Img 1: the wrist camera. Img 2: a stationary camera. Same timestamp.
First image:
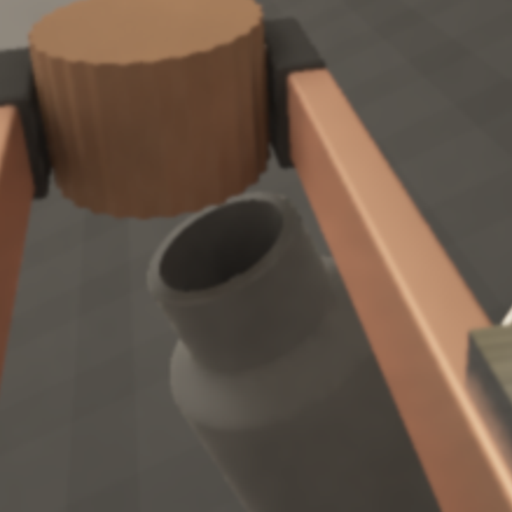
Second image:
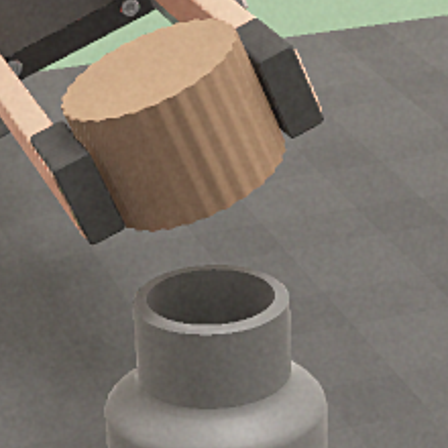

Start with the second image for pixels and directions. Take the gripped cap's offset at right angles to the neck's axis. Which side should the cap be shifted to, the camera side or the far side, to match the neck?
The camera side, 6 mm.
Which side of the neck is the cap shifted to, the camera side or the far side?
The far side, 6 mm.
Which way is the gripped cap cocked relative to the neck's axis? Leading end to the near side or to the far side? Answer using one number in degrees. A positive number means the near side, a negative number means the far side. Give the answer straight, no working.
-3
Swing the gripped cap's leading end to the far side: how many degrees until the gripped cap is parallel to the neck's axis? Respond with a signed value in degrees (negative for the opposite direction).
-3
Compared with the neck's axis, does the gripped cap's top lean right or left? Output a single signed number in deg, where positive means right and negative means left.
-21
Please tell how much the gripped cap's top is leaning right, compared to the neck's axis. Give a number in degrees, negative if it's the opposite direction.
-21
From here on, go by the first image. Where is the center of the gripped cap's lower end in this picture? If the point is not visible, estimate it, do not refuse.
[162, 160]
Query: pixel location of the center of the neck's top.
[219, 242]
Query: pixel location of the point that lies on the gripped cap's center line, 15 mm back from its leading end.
[153, 82]
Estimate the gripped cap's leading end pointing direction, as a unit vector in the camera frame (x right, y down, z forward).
[0.08, 0.90, 0.43]
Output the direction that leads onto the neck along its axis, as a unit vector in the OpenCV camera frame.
[0.43, 0.82, 0.38]
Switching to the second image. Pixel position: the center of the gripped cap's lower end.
[199, 178]
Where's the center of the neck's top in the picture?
[210, 296]
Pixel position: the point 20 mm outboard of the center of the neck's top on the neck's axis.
[207, 207]
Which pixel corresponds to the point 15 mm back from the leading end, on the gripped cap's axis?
[170, 116]
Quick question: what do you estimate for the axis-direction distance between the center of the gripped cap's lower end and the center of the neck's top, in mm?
24 mm
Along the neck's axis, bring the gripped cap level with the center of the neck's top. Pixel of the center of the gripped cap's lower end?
[204, 283]
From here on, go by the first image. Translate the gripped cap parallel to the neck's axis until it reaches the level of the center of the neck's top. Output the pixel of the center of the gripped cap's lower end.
[220, 262]
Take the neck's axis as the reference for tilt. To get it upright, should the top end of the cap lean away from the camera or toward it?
away
